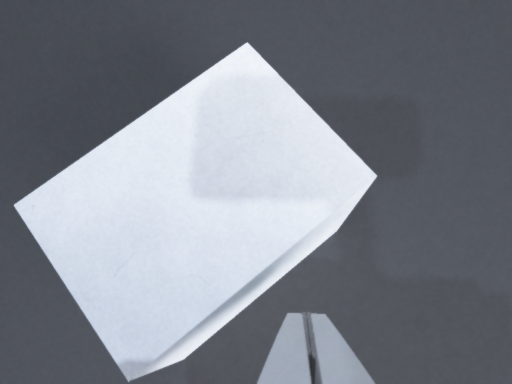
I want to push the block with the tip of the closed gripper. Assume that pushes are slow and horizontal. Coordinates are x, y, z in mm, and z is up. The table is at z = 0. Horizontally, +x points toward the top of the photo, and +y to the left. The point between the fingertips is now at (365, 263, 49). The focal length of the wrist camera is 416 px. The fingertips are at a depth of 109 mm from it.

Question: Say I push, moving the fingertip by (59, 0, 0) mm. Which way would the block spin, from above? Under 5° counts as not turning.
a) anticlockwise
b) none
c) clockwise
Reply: a

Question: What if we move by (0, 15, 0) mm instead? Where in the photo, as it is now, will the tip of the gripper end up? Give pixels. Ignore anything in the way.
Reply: (247, 332)
